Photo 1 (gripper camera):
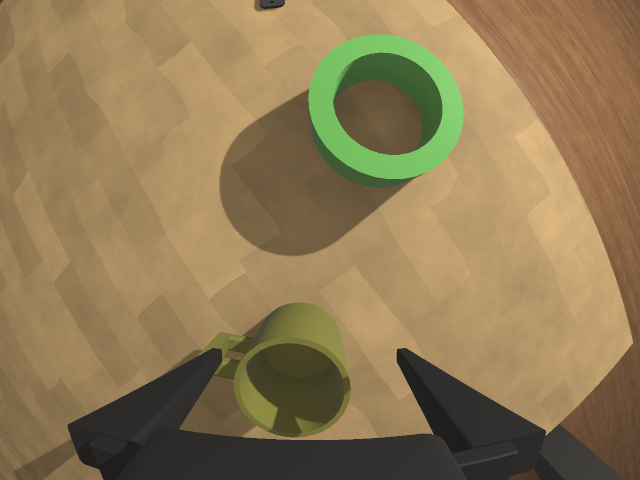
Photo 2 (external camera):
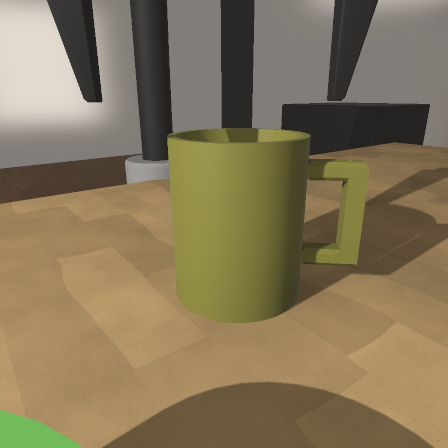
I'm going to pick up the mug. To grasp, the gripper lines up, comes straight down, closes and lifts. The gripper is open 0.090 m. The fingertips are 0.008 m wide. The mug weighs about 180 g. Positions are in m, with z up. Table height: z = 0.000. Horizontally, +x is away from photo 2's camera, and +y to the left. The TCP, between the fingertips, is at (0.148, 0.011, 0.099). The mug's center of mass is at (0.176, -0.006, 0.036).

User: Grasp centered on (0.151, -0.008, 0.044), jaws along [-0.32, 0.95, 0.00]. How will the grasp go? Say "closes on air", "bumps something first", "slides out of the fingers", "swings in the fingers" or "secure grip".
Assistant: bumps something first
